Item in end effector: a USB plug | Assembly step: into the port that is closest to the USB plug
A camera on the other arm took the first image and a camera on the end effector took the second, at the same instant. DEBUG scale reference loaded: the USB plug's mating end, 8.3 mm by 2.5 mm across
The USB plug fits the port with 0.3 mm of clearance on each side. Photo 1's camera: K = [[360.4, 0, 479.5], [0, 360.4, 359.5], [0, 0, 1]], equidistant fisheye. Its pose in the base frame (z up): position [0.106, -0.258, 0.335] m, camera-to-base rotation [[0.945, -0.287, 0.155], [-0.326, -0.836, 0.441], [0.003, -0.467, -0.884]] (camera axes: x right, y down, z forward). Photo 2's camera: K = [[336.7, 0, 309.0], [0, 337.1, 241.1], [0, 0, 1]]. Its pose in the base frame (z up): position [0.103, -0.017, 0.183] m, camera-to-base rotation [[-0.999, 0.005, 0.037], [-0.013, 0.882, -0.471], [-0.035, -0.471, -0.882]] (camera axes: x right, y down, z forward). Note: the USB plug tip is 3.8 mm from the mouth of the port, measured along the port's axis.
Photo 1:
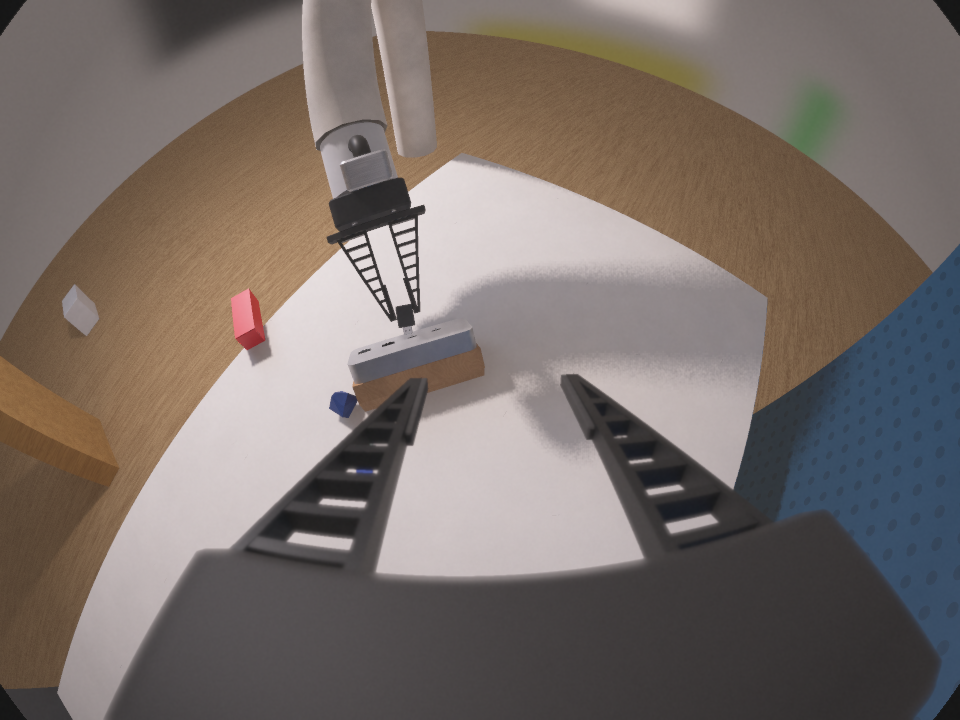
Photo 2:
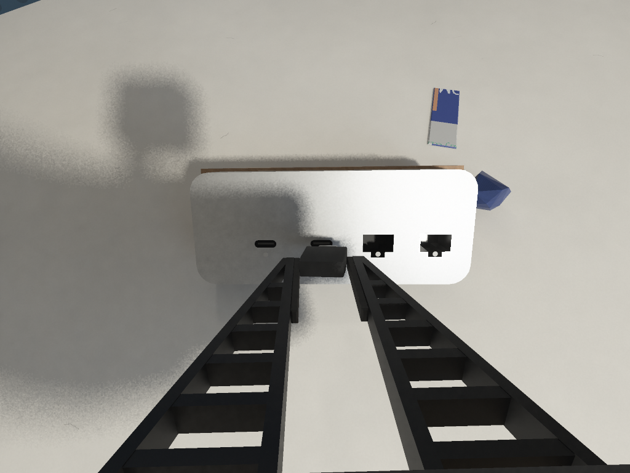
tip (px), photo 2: [328, 248]
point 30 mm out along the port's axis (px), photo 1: [403, 305]
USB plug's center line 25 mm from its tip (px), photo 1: [403, 306]
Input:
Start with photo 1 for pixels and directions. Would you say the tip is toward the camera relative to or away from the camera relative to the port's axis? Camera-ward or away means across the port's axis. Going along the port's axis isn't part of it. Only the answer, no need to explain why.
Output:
away
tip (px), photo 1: [408, 333]
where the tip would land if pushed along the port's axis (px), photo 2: [328, 245]
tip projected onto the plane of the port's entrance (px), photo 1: [409, 337]
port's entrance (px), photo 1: [412, 336]
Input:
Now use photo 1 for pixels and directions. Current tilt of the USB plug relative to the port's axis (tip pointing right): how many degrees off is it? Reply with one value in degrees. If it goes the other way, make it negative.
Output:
-6
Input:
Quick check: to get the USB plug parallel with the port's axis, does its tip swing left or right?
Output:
right
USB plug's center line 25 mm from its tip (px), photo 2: [321, 268]
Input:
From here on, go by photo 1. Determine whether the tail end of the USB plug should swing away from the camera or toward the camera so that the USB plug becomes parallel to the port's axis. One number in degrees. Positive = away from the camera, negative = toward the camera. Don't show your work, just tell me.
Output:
-1
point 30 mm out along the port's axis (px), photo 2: [321, 265]
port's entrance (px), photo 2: [321, 243]
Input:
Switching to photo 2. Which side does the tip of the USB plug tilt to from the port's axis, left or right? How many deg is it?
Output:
right, 6°
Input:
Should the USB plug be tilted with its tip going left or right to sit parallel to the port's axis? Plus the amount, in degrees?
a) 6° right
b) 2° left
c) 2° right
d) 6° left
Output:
d
